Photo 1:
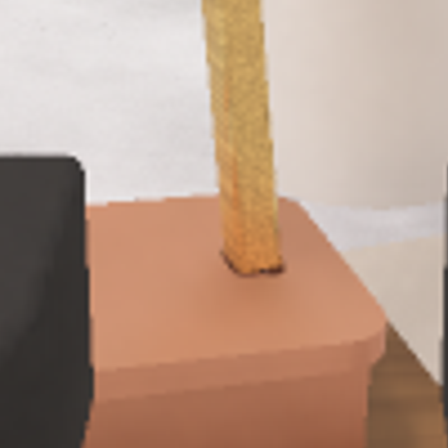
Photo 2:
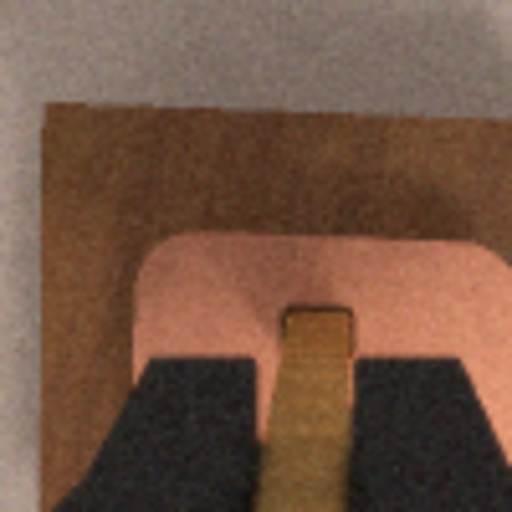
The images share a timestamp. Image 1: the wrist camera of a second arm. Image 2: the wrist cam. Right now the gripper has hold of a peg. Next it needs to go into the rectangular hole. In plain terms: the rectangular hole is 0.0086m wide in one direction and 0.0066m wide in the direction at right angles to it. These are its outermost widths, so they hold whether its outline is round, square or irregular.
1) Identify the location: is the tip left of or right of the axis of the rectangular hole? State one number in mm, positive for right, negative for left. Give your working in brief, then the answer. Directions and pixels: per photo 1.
Tip at [252, 258], rectangular hole at [253, 260]
Gap along the axis ≈ 0.5 mm
Pushed straight in, it lands at [252, 261]
Its miss has a component of 0.7 px left
Scale that way ≈ 7.74 px/mm
Offset = 0.7 / 7.74 = 0.1 mm
Final answer: -0.1
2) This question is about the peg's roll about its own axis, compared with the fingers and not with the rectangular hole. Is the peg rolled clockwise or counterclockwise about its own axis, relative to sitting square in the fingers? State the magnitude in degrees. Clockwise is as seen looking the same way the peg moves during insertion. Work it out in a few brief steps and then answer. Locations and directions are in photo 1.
Across its tip, its midline runs from [231, 263] to [273, 253]
Square in the fingers, that would run from [231, 263] to [273, 253]
So it's rolled about 0°
Final answer: 0°
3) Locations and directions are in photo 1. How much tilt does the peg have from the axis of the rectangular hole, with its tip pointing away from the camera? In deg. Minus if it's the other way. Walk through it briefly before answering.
If it were straight, the peg would be seen about 65° from end-on
It's seen about 63° from end-on
Its tail end leans 65 - 63 = 2° toward the camera, so its tip points away from the camera
Final answer: 2
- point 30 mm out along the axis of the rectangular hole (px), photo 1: [262, 40]
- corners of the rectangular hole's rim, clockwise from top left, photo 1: [219, 249], [267, 244], [287, 272], [238, 277]
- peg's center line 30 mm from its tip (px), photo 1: [234, 40]
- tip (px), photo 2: [319, 336]
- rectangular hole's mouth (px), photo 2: [317, 334]
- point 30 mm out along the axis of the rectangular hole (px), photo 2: [312, 364]
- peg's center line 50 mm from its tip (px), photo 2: [307, 460]
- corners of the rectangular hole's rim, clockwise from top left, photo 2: [282, 305], [354, 308], [351, 363], [280, 360]
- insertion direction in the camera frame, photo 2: [0.01, -0.14, 0.99]
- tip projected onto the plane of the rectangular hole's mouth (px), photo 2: [319, 335]
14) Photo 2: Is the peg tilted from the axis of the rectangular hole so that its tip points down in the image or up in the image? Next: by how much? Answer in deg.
up, 7°
